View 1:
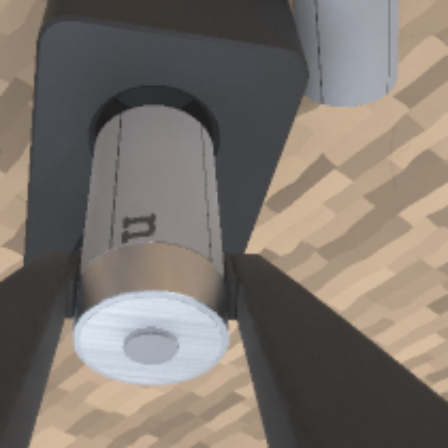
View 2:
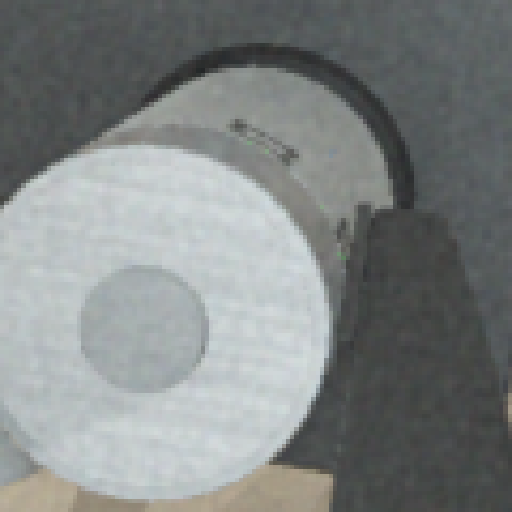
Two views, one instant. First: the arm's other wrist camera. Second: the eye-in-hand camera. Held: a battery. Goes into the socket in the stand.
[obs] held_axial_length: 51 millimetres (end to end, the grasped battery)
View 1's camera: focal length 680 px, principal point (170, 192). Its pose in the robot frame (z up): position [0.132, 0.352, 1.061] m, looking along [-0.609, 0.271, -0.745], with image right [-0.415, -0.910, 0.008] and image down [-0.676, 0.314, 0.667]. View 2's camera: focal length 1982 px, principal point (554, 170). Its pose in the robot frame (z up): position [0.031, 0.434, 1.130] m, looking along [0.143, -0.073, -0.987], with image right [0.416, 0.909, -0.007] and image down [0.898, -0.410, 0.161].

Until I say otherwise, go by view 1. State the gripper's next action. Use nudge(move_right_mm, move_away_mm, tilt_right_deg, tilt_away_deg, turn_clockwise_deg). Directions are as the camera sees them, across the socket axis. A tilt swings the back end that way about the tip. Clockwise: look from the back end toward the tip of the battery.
nudge(0.0, 0.0, 0, 0, 0)
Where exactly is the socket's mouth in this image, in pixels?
(154, 141)
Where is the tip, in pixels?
(154, 153)
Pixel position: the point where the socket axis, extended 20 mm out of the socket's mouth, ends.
(153, 201)
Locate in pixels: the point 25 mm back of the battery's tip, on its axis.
(152, 234)
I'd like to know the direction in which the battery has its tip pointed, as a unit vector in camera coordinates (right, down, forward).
[-0.01, -0.67, 0.75]
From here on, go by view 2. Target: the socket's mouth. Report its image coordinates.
(263, 194)
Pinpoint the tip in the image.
(256, 202)
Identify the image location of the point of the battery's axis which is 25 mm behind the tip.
(209, 255)
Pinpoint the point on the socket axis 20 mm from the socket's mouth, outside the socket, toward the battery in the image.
(228, 233)
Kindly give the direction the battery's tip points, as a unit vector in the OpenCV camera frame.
[0.01, -0.16, 0.99]
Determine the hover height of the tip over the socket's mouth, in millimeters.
4.5 mm
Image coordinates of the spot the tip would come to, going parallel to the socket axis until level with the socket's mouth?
(263, 194)
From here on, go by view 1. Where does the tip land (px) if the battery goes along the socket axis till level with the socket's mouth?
(154, 141)
